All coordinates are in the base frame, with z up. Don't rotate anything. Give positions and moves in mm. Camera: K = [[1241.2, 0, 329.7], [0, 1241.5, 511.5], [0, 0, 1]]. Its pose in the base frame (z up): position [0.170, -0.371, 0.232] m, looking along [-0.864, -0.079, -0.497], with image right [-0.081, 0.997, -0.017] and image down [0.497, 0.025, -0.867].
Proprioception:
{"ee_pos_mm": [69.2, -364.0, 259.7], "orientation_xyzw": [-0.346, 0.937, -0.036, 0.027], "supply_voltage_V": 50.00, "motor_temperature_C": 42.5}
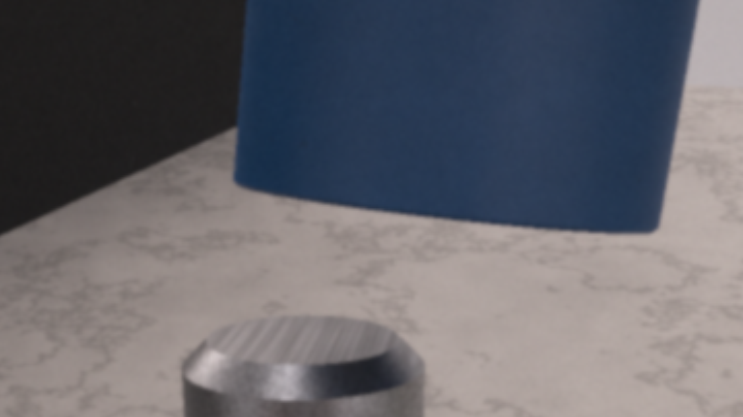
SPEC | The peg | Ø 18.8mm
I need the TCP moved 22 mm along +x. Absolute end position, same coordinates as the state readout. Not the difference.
[91.2, -364.0, 259.7]

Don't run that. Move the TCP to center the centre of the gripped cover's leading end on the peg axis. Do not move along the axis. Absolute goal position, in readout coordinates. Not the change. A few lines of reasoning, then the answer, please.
Now at [69.2, -364.0, 259.7]
Move by [-1.9, -10.4, -0.2]
x: 69.2 - 1.9 = 67.3
y: -364.0 - 10.4 = -374.4
z: 259.7 - 0.2 = 259.5
=> [67.3, -374.4, 259.5]
